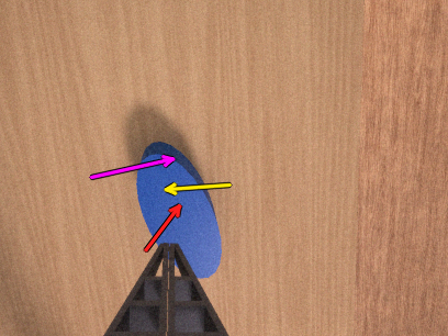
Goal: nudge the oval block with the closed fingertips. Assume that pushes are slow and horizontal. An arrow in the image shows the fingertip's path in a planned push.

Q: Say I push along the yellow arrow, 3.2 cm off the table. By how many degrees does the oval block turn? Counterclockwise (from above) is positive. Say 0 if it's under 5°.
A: 30
